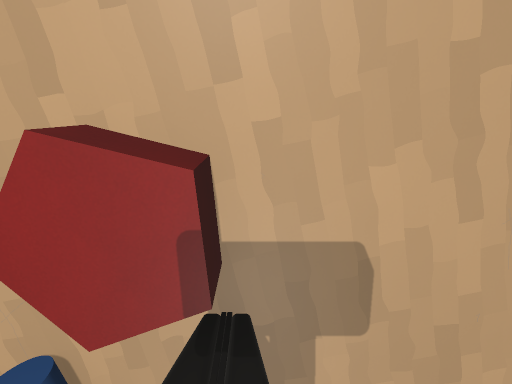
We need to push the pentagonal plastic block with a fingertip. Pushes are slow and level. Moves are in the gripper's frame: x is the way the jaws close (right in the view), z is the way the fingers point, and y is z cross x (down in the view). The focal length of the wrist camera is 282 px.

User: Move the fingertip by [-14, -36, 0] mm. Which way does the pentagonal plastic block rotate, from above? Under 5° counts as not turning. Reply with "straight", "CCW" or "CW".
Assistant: CCW
